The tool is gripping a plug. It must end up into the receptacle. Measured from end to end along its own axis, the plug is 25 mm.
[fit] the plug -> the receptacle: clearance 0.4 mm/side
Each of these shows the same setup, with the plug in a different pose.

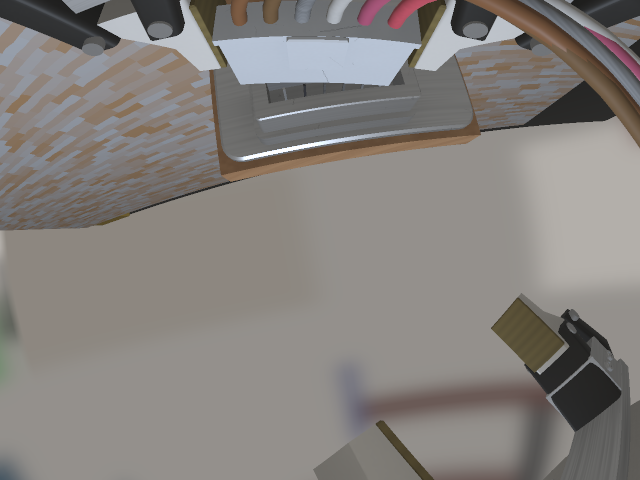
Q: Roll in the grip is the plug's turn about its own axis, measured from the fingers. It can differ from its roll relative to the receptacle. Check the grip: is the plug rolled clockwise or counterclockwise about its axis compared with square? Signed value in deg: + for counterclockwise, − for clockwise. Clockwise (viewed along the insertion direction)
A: 0
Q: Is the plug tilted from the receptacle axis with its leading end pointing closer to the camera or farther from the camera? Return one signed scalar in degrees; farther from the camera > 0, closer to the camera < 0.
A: 5
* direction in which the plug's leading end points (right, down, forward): [-0.03, -0.12, 0.99]

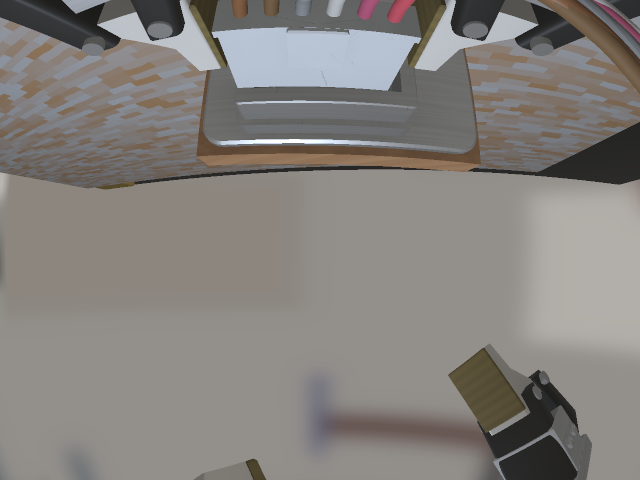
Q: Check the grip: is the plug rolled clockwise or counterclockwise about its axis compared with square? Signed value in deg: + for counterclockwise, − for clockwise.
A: 0
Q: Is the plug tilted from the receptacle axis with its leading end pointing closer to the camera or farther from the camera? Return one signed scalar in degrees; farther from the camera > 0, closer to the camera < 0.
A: 0
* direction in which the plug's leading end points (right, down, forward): [-0.05, 0.01, 1.00]

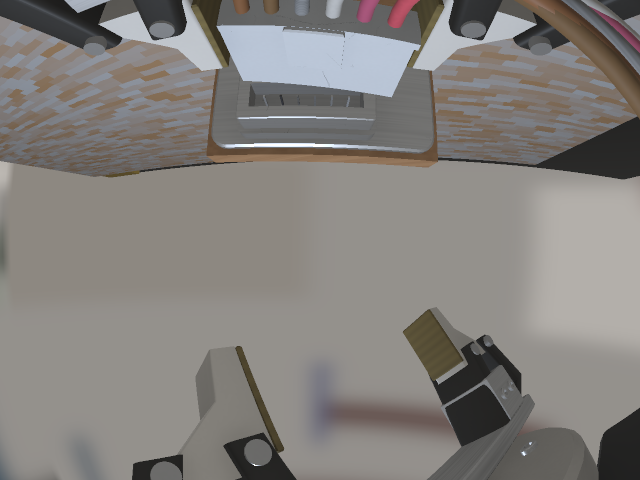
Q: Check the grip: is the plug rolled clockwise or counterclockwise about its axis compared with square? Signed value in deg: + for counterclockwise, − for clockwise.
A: -8
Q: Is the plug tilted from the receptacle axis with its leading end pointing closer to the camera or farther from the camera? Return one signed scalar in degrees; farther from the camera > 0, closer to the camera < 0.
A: -2
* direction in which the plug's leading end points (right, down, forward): [0.01, 0.00, 1.00]

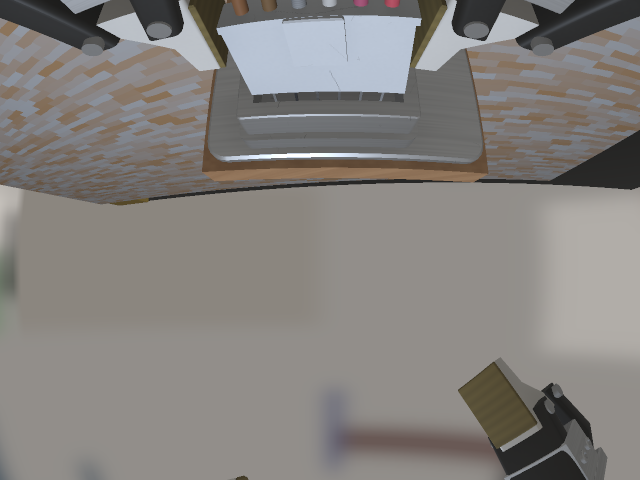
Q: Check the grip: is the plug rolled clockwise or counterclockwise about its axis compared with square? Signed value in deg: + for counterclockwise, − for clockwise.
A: -4
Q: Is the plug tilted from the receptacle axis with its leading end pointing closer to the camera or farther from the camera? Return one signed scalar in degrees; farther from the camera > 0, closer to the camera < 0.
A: -8
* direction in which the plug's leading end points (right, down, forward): [0.12, 0.19, 0.97]

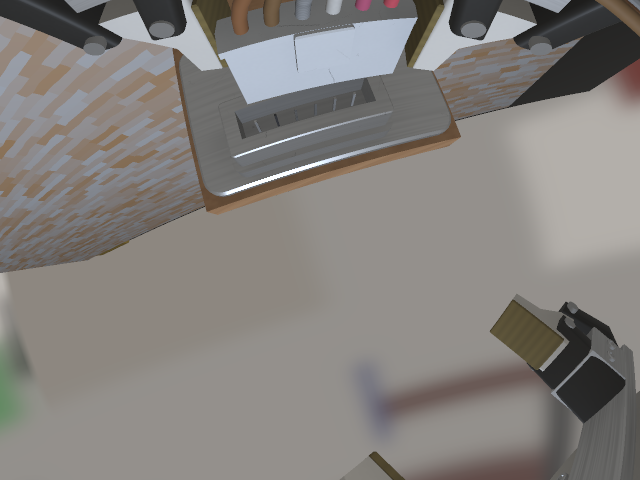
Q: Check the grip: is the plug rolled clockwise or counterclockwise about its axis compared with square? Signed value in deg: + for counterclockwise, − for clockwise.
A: 14
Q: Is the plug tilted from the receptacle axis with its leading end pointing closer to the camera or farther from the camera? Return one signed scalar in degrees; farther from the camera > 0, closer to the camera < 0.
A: 0
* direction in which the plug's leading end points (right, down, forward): [0.00, -0.01, 1.00]

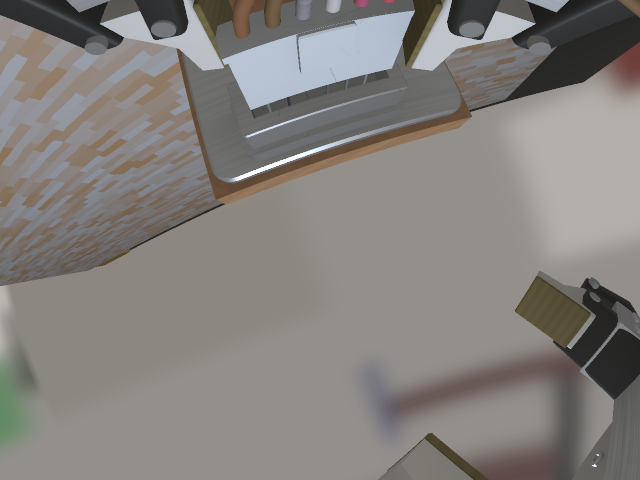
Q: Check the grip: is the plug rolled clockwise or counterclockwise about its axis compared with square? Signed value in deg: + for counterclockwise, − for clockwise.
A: 20
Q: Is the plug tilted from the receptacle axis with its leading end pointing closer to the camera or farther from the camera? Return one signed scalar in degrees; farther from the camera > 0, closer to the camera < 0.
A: -1
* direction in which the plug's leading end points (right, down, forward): [0.00, 0.01, 1.00]

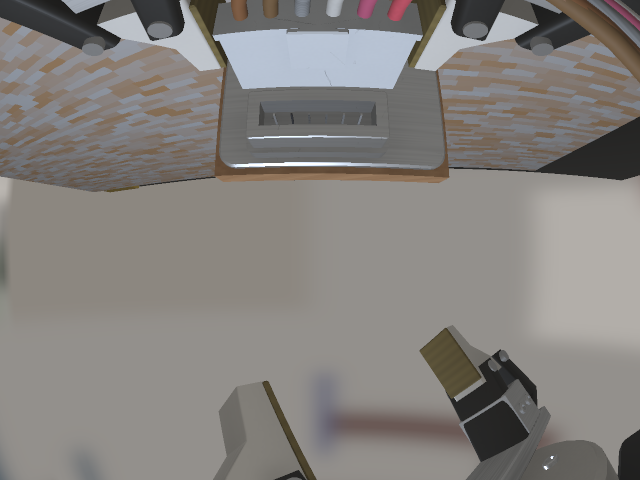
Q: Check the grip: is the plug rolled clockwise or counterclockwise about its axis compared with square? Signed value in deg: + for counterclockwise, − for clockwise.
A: 0
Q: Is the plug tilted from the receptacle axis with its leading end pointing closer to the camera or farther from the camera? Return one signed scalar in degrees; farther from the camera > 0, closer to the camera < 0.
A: 0
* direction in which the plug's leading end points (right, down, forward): [0.00, 0.00, 1.00]

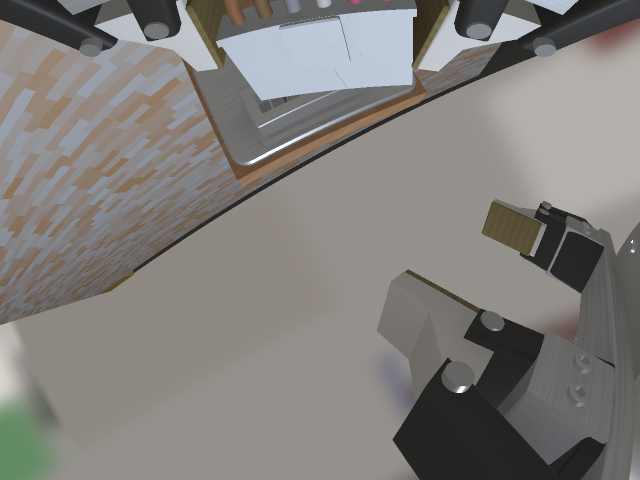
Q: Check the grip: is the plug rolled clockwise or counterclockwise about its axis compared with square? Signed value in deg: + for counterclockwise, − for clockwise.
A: -1
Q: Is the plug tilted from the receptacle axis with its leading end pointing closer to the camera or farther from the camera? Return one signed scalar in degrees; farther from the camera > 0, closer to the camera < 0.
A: -9
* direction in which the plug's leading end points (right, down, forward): [0.23, 0.16, 0.96]
